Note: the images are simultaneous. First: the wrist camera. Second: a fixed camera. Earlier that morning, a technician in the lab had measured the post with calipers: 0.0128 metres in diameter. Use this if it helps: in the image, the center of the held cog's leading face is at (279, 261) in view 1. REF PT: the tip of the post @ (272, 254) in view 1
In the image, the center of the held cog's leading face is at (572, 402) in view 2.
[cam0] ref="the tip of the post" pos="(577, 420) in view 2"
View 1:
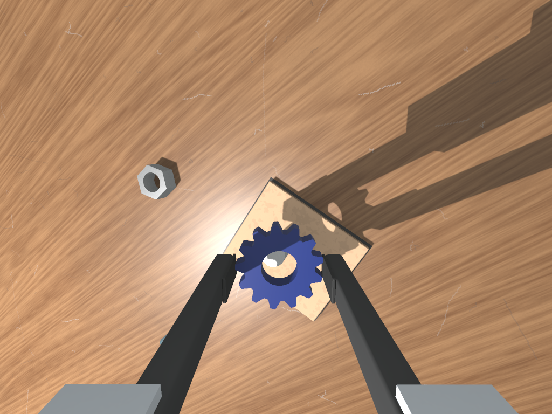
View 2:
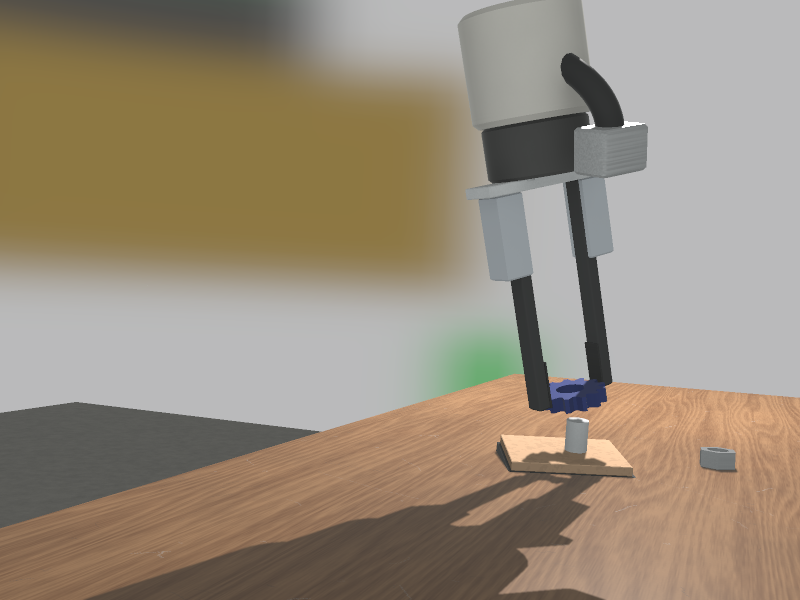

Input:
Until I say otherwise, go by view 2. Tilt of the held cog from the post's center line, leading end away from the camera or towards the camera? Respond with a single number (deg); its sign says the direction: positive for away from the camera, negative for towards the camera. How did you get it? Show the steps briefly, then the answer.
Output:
If it were straight, the held cog would be seen about 77° from end-on
It's seen about 72° from end-on
Its rear end leans 77 - 72 = 5° towards the camera, so its leading end points away from the camera
Answer: 5
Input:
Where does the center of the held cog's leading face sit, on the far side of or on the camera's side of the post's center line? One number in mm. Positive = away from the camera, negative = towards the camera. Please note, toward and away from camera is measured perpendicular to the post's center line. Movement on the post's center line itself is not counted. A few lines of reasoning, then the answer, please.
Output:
View 2: leading end at (572, 402), post at (577, 420)
View 1: leading end at (279, 261), post at (272, 254)
Let g be the gap along the axis, d the offset away from view 2's camera, and s the offset to the right in view 2
s ≈ -4.0 mm
In view 2 it looks 9.9 mm out along the axis: 0.97 g + 0.24 d = 9.9
In view 1 it looks 0.4 mm out along the axis: 0.35 g + 0.93 d - 0.12 s = 0.4
Solving: g = 11.3 mm, d = -4.3 mm
Answer: -4.3
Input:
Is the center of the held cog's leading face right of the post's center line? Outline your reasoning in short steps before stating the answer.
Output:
Leading end at (572, 402), post at (577, 420)
Gap along the axis ≈ 11.3 mm
Pushed straight on, it lands at (570, 421)
Its miss has a component of 7.0 px left
Scale that way ≈ 1.76 px/mm
Offset = 7.0 / 1.76 = 4.0 mm
Answer: no
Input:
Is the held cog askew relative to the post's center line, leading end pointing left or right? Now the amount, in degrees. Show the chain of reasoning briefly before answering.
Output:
Leading end at (572, 402)
10 mm back along its center line: (569, 385)
If it were straight, that would be at (573, 385)
The difference has a component of 3.5 px left
At about 1.77 px/mm, that's 3.5 / 1.77 = 2.0 mm
Its rear end leans asin(2.0 / 10) = 12° that way, so its leading end points right
Answer: right, 12°
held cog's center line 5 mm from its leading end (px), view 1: (279, 265)
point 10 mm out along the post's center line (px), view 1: (268, 260)
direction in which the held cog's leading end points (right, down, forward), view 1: [0.00, -0.19, 0.98]
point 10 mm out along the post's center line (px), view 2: (579, 403)
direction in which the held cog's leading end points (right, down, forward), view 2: [0.17, 0.97, 0.16]
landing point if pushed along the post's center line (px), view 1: (283, 255)
